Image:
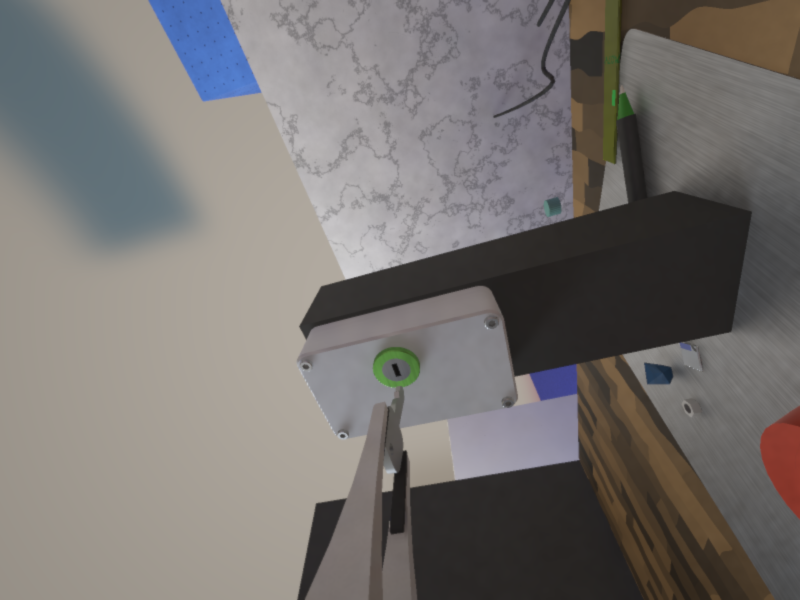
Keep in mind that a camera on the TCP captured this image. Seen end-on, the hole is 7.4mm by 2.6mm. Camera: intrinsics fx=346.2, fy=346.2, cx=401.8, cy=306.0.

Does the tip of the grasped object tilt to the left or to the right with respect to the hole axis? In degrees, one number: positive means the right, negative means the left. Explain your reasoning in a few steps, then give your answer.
Tip at [400, 388]
30 mm back along its center line: [390, 435]
If it were straight, that would be at [398, 444]
The difference has a component of 8.3 px to the left
At about 2.75 px/mm, that's 8.3 / 2.75 = 3.0 mm
Its back end leans asin(3.0 / 30) = 6° that way, so its tip points to the right
Answer: +6
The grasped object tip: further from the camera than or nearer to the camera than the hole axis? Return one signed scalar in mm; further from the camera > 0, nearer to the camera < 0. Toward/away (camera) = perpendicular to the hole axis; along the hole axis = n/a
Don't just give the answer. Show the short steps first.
Tip at [400, 388], hole at [396, 370]
Gap along the axis ≈ 6.8 mm
Pushed straight in, it lands at [401, 378]
Its miss has a component of 8.3 px further from the camera
Scale that way ≈ 1.72 px/mm
Offset = 8.3 / 1.72 = 4.8 mm
Answer: +4.8
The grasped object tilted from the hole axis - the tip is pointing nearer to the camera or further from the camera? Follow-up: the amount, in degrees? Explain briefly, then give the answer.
Tip at [400, 388]
30 mm back along its center line: [390, 435]
If it were straight, that would be at [398, 444]
The difference has a component of 8.1 px nearer to the camera
At about 1.92 px/mm, that's 8.1 / 1.92 = 4.2 mm
Its back end leans asin(4.2 / 30) = 8° that way, so its tip points further from the camera
Answer: 8 degrees further
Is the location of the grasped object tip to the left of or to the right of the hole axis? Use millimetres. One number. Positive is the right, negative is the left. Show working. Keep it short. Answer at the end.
Tip at [400, 388], hole at [396, 370]
Gap along the axis ≈ 6.8 mm
Pushed straight in, it lands at [401, 378]
Its miss has a component of 5.2 px to the right
Scale that way ≈ 2.19 px/mm
Offset = 5.2 / 2.19 = 2.4 mm
Answer: +2.4
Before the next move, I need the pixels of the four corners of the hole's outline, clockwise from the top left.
[391, 364], [396, 363], [401, 375], [396, 376]
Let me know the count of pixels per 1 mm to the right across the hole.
2.2
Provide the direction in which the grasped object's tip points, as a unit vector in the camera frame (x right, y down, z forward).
[0.12, -0.34, 0.93]
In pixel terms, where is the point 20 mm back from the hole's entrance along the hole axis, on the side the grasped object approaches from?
[394, 401]
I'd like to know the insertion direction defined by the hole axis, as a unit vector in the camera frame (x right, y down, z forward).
[0.03, -0.47, 0.88]
